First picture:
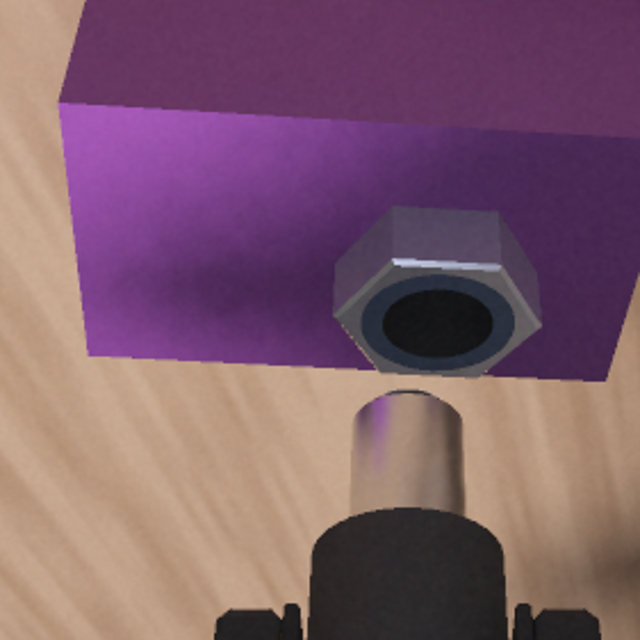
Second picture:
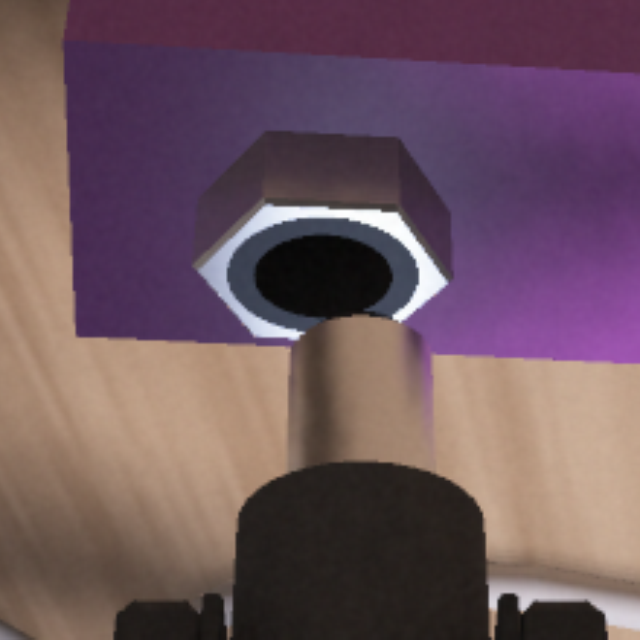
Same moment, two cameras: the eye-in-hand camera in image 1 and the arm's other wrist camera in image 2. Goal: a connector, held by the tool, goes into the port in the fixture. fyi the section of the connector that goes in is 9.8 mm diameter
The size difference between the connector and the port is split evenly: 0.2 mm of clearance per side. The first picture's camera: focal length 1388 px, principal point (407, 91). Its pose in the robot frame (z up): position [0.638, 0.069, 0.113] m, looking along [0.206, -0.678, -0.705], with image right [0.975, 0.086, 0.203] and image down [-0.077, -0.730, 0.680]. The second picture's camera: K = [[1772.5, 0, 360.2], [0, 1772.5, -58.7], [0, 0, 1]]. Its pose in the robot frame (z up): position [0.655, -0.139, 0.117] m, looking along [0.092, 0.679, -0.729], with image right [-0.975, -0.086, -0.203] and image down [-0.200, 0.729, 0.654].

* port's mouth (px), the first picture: (437, 324)
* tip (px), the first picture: (407, 411)
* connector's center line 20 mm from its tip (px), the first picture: (407, 629)
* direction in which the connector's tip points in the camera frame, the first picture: [0.00, -0.68, 0.73]
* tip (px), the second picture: (360, 339)
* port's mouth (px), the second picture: (323, 276)
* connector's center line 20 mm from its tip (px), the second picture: (360, 617)
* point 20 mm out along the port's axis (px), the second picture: (318, 529)
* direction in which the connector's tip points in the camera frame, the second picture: [0.00, -0.68, 0.73]
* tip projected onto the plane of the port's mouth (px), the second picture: (360, 252)
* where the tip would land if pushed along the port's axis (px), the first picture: (407, 343)

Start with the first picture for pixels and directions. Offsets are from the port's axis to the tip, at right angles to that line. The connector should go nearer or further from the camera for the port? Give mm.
Nearer, 3 mm.

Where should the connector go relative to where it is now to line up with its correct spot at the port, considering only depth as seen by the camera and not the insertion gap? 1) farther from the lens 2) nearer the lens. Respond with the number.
2

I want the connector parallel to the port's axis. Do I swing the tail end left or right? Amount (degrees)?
0°

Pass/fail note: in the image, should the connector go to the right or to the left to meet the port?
To the right

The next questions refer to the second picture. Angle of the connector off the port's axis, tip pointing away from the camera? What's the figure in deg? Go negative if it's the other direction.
0

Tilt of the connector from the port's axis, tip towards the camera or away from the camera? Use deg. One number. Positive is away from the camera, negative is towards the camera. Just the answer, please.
0

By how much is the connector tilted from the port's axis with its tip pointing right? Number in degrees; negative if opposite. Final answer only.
0

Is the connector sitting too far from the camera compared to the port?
No

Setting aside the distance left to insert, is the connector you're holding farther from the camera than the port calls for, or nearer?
Nearer
